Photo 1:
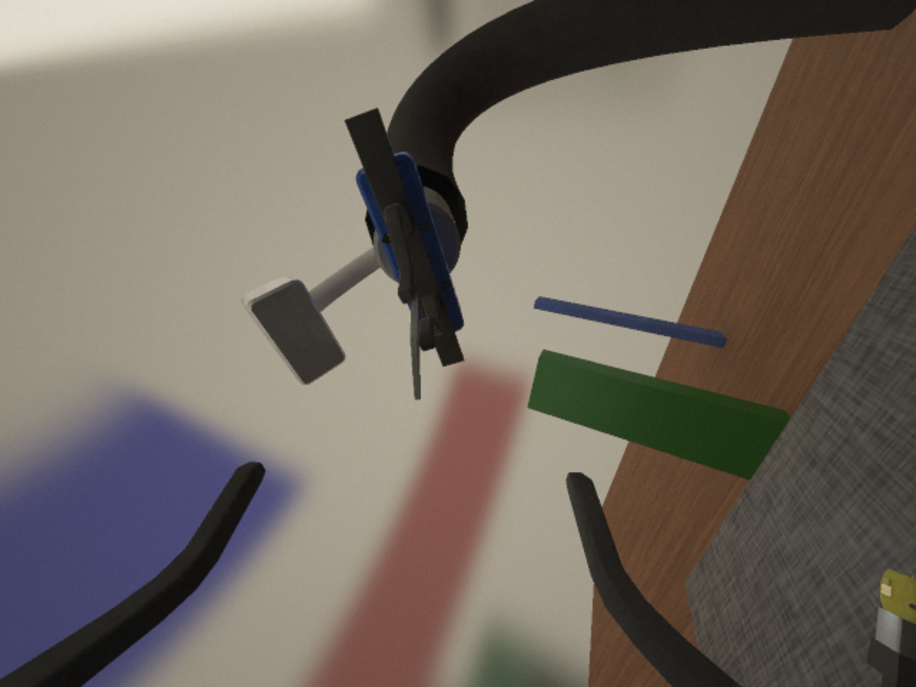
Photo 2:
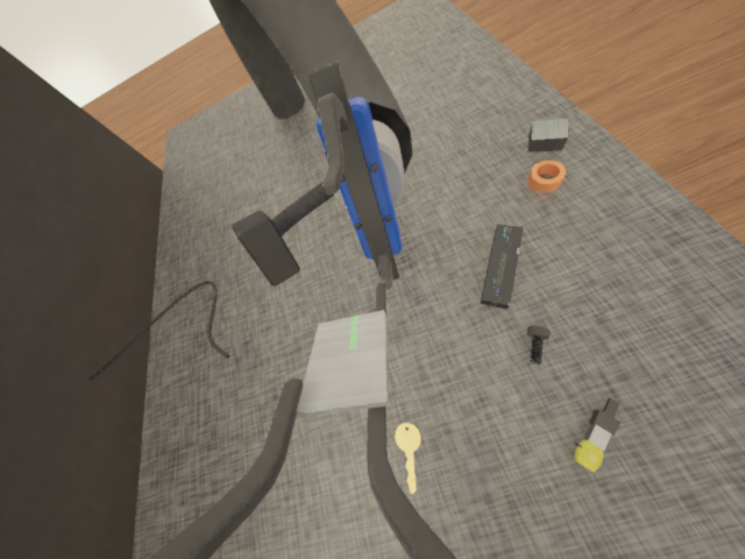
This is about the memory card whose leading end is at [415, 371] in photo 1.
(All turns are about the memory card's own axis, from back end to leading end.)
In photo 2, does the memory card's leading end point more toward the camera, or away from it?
away

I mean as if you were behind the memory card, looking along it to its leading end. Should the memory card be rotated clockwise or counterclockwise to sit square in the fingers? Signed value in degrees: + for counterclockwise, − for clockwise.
-17
